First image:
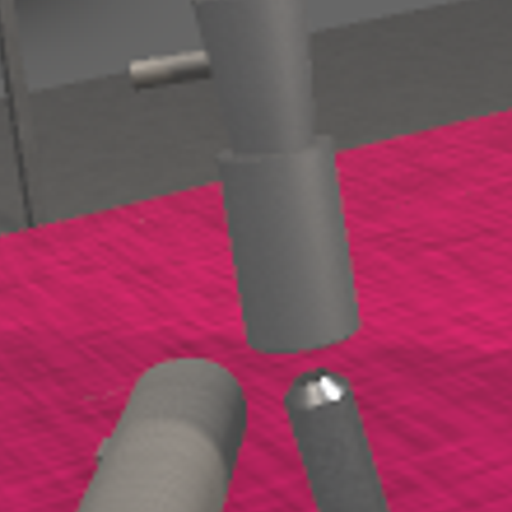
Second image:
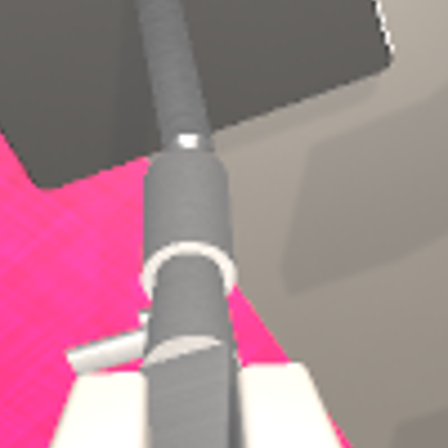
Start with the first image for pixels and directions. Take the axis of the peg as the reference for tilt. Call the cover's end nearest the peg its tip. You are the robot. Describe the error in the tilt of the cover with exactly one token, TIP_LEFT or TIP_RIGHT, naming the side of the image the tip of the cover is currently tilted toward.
TIP_LEFT
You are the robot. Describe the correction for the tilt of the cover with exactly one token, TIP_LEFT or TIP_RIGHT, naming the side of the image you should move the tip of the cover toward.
TIP_RIGHT
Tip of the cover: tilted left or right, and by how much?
Left by 8.0°
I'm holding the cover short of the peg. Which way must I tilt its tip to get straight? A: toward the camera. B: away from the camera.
B
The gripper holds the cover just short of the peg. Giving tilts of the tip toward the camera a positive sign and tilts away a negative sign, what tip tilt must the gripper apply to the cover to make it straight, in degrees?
-4.2°
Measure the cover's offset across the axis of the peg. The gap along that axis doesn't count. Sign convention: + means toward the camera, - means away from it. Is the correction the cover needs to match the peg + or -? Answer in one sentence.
The correction is +.
